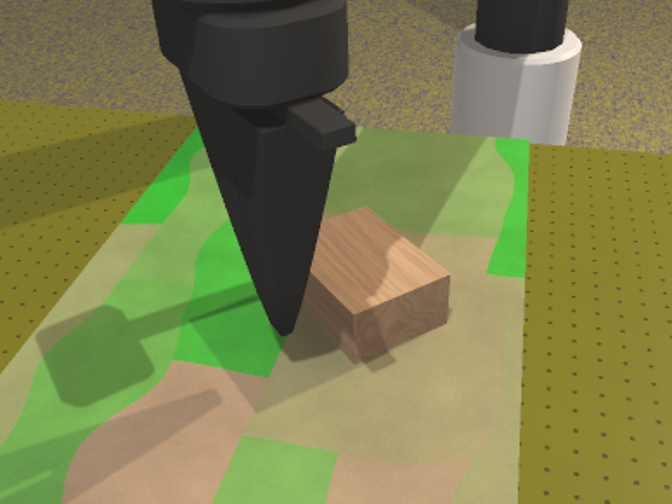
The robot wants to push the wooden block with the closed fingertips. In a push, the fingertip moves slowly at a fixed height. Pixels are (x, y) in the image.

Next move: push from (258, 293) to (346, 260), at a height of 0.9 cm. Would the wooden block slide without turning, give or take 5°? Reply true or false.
false
